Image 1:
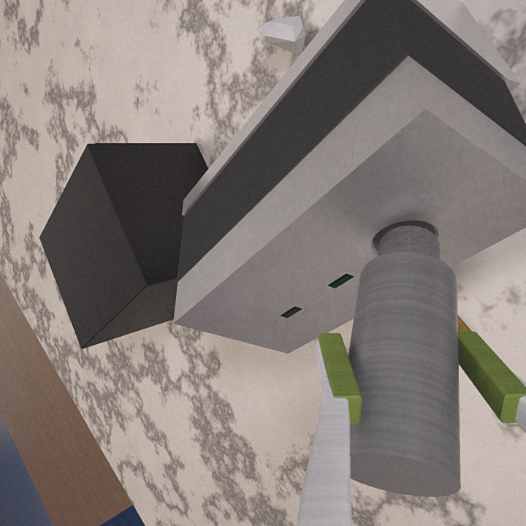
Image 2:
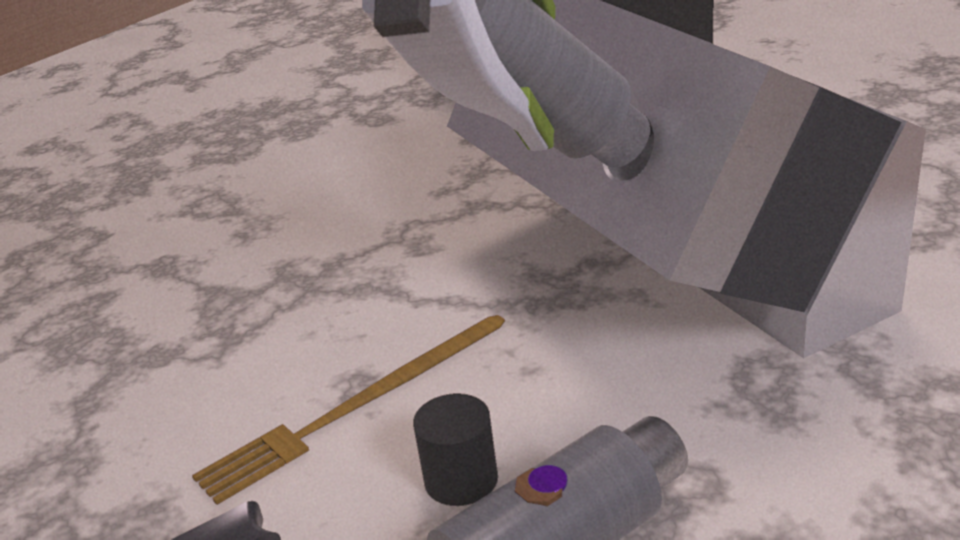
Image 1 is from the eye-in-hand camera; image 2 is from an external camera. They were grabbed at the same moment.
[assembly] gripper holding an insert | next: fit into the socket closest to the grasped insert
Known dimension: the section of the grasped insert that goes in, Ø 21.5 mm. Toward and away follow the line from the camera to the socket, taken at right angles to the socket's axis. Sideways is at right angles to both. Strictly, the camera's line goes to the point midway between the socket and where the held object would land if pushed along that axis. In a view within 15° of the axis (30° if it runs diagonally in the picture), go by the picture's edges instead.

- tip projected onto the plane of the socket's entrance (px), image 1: [407, 234]
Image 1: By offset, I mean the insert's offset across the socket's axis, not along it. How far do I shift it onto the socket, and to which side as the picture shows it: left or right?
1.5 mm to the left
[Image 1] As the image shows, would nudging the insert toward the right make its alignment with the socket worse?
Yes
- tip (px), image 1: [409, 244]
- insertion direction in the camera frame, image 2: [0.80, 0.16, 0.58]
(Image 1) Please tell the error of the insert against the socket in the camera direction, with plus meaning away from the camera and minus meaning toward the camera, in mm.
-3.8 mm
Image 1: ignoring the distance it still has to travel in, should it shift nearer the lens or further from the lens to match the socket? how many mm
further from the lens, 3.8 mm
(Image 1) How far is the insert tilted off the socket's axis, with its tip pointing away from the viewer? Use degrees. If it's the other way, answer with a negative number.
9.9
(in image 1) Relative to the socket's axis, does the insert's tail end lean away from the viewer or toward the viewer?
toward
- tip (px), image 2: [626, 141]
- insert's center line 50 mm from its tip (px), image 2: [527, 65]
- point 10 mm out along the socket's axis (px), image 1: [408, 262]
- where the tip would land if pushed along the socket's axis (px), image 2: [635, 144]
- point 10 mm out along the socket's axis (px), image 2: [606, 140]
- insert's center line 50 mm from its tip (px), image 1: [401, 364]
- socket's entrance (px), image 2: [627, 147]
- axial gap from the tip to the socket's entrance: 4.7 mm
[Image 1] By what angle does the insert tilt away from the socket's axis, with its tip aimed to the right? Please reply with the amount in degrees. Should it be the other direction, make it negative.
11.7
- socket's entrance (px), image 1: [404, 241]
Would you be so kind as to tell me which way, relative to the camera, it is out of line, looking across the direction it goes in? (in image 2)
Toward the camera
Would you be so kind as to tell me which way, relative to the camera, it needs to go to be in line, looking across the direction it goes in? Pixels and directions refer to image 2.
Away from the camera
